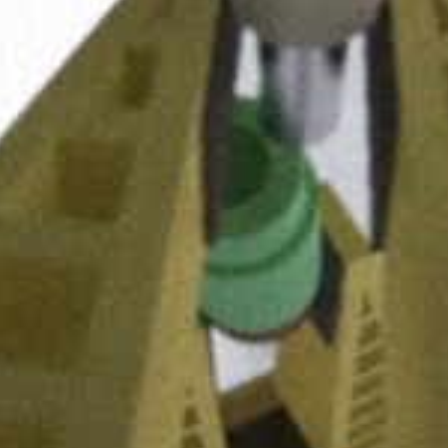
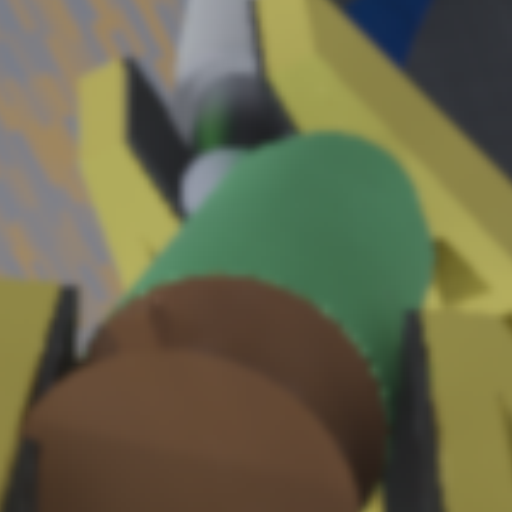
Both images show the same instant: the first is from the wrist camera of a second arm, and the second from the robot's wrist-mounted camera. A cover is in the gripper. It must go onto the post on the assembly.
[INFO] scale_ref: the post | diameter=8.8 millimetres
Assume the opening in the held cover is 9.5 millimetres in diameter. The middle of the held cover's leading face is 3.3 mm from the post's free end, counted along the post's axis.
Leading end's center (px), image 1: [224, 164]
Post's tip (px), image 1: [298, 112]
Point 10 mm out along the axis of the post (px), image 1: [295, 165]
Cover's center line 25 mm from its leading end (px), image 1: [241, 228]
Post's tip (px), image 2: [232, 194]
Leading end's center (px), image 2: [330, 221]
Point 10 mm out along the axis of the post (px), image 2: [227, 246]
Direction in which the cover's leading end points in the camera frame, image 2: [0.22, -0.26, 0.94]
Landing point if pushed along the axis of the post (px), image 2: [330, 205]
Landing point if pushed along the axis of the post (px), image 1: [223, 146]
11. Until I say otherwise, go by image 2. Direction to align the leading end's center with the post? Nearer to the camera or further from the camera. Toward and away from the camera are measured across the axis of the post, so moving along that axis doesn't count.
Nearer
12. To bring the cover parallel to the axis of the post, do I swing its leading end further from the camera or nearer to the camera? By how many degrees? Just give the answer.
11.5° nearer
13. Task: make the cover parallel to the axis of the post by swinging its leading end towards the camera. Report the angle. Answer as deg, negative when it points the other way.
11.5
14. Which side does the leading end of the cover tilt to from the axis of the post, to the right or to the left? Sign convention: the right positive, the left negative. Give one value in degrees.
8.7
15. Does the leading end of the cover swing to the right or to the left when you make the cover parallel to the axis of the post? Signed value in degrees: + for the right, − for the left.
-8.7
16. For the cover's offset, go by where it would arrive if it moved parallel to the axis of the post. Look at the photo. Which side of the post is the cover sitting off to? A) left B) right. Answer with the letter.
B
